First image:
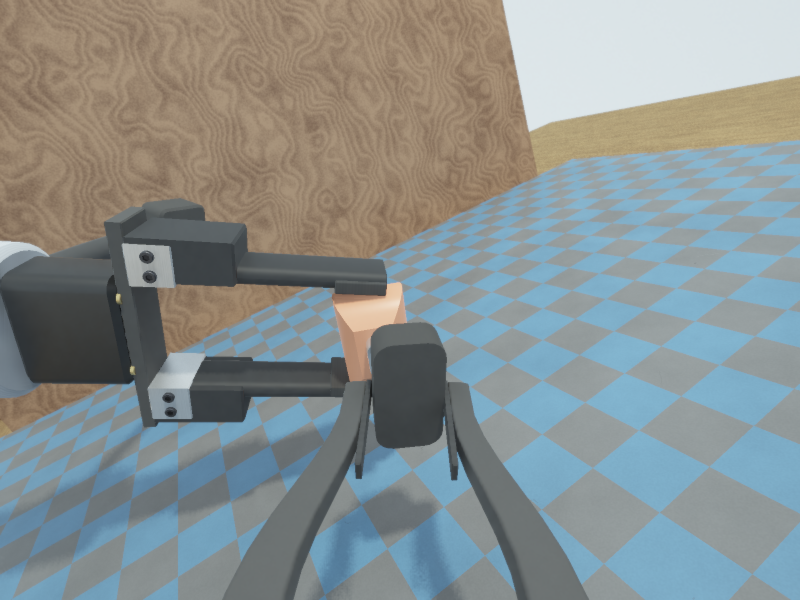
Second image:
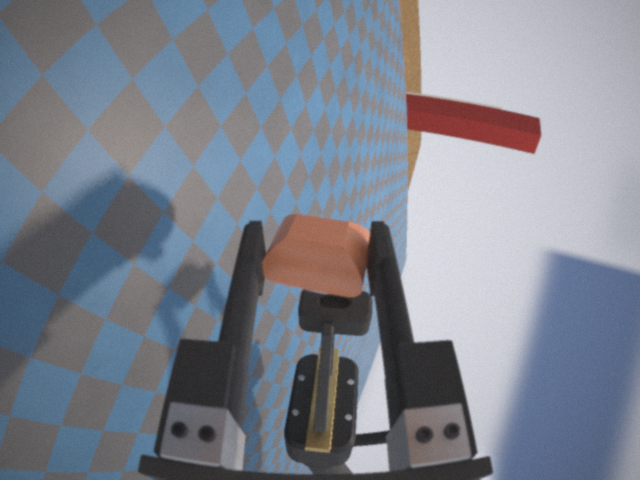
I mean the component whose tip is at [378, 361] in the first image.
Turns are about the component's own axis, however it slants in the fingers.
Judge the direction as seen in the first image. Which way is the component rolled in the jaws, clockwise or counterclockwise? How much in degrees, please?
Counterclockwise, 13°
